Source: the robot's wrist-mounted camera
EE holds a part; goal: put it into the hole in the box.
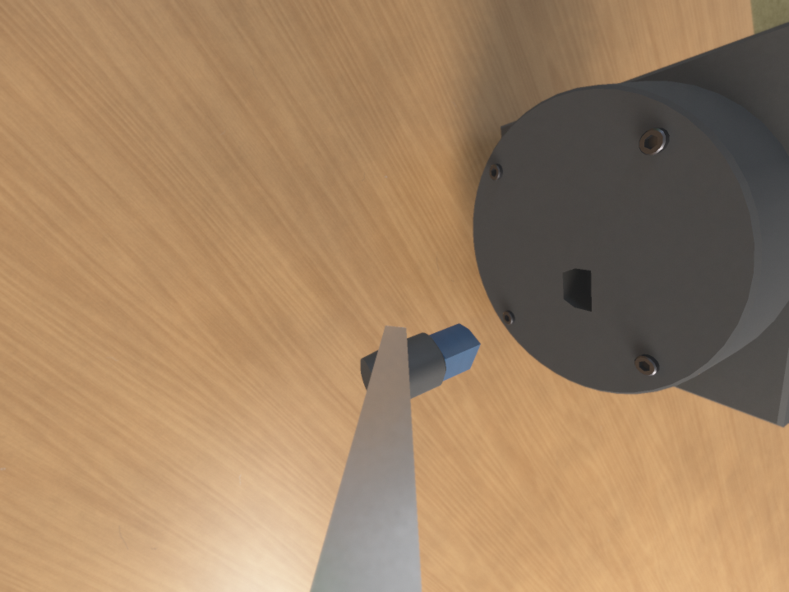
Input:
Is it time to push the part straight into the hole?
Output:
No. Roll the part 33 deg counterclockwise, as seen from its rear end. Move the part 3.8 mm toward the top of the picture and 5.5 mm to the near side. Then push it straight in.

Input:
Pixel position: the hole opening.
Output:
x=576, y=288

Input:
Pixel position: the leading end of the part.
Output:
x=466, y=344

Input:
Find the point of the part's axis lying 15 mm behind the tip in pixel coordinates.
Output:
x=423, y=362

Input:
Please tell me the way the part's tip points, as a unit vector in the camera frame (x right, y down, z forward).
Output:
[0.89, -0.29, 0.35]

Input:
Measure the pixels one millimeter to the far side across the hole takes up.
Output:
2.5

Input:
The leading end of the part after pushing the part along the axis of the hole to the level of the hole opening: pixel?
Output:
x=569, y=303
